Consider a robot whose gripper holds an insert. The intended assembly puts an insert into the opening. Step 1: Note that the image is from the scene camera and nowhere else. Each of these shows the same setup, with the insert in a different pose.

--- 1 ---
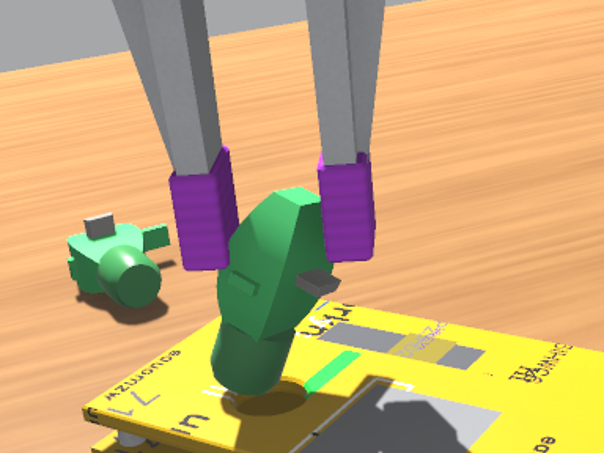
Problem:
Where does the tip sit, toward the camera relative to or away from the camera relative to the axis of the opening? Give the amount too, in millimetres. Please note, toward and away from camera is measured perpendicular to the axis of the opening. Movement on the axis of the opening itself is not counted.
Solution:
Away, 3 mm
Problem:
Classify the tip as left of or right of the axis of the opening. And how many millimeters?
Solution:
Left, 5 mm
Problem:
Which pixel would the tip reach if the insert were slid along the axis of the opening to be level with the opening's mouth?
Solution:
[243, 390]

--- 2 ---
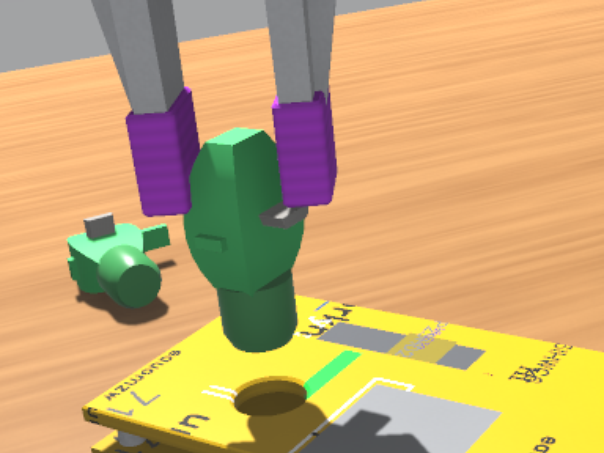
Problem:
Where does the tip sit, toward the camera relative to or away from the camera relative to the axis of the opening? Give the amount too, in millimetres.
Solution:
0 mm
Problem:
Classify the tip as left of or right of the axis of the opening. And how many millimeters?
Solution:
0 mm
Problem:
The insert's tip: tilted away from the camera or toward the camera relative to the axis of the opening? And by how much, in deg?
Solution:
0 deg
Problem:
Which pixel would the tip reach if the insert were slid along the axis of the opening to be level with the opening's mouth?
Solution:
[270, 395]
